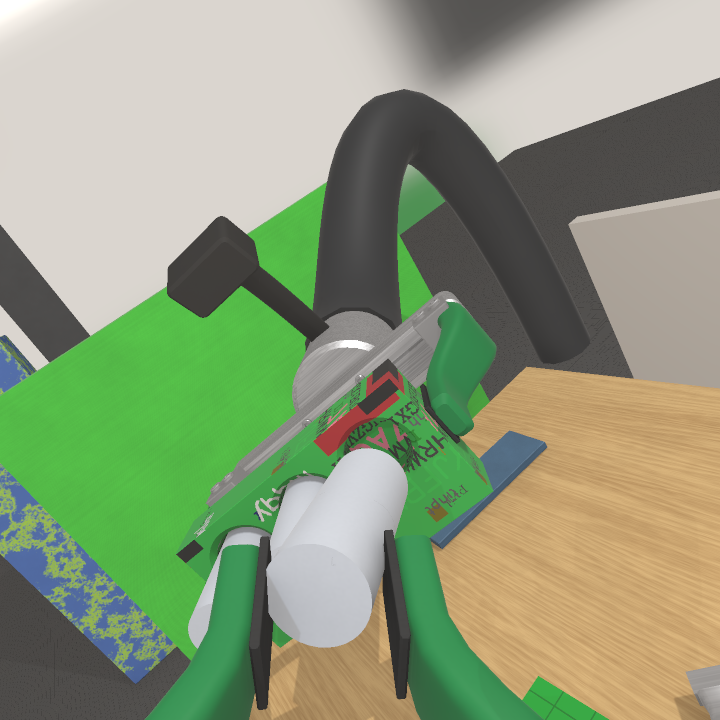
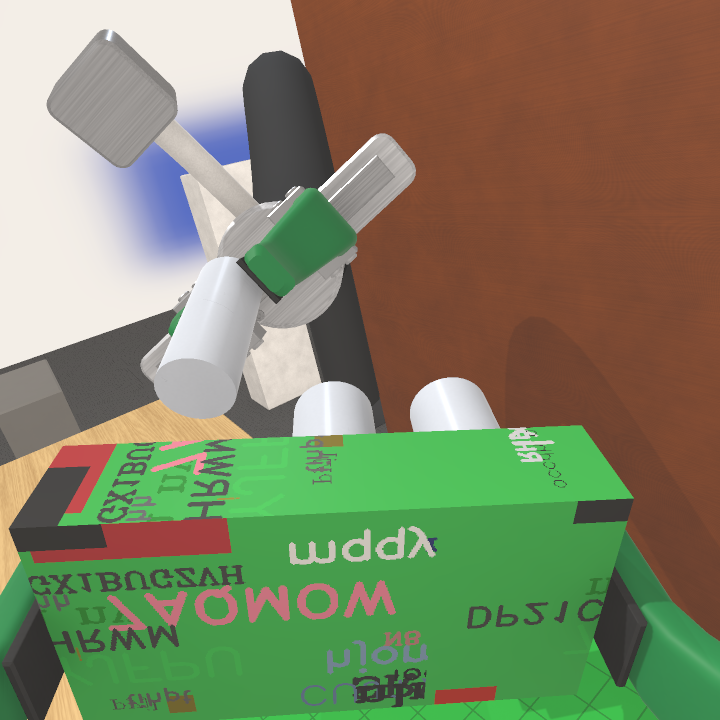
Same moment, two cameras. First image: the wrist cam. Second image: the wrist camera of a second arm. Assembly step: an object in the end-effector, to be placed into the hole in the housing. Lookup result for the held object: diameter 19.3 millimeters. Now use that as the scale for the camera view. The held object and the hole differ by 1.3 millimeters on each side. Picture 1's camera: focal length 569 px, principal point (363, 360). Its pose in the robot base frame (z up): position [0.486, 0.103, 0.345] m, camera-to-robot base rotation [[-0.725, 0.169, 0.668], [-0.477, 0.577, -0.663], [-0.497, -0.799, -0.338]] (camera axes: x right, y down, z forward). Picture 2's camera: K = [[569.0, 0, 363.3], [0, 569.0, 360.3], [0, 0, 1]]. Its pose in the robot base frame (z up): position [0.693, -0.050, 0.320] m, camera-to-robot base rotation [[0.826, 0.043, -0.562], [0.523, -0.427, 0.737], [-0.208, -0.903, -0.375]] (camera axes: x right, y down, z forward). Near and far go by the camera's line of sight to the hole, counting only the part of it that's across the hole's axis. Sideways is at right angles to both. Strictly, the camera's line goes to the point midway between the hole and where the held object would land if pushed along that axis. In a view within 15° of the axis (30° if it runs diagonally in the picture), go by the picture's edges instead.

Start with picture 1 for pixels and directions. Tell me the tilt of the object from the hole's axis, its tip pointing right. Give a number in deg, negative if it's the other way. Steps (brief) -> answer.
Tip at (369, 485)
30 mm back along its center line: (340, 544)
If it were straight, that would be at (367, 559)
The difference has a component of 26.6 px left
At about 5.03 px/mm, that's 26.6 / 5.03 = 5.3 mm
Its back end leans asin(5.3 / 30) = 10° that way, so its tip points right
Answer: 10

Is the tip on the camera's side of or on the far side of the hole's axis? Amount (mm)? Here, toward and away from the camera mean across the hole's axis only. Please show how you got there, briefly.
Picture 1: tip at (369, 485), hole at (378, 456)
Picture 2: tip at (195, 389), hole at (188, 513)
Let g be the gap along the axis, d the offset away from picture 1's camera, and s the offset to the right in picture 1
s ≈ -2.3 mm
In picture 1 it looks 7.1 mm out along the axis: 0.44 g + 0.9 d + 0.01 s = 7.1
In picture 2 it looks 27.7 mm out along the axis: 0.7 g - 0.34 d - 0.63 s = 27.7
Solving: g = 33.4 mm, d = -8.4 mm
Answer: 8.4 mm to the camera's side

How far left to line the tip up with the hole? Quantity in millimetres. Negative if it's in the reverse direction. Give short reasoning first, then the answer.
Tip at (369, 485), hole at (378, 456)
Gap along the axis ≈ 33.6 mm
Pushed straight in, it lands at (371, 430)
Its miss has a component of 7.4 px left
Scale that way ≈ 3.25 px/mm
Offset = 7.4 / 3.25 = 2.3 mm
Answer: -2.3

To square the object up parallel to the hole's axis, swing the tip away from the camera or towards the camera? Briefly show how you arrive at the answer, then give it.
Tip at (369, 485)
30 mm back along its center line: (340, 544)
If it were straight, that would be at (367, 559)
The difference has a component of 12.5 px towards the camera
At about 4.34 px/mm, that's 12.5 / 4.34 = 2.9 mm
Its back end leans asin(2.9 / 30) = 6° that way, so its tip points away from the camera
Answer: Towards

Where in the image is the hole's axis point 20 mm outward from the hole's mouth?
(378, 488)

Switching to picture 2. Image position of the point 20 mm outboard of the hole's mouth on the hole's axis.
(206, 450)

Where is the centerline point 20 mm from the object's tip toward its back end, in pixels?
(212, 339)

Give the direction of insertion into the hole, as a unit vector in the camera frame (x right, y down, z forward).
[0.07, 0.47, -0.88]

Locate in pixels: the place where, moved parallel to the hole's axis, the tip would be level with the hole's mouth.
(161, 482)

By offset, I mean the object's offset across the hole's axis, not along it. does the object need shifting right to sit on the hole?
yes

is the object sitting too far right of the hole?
no
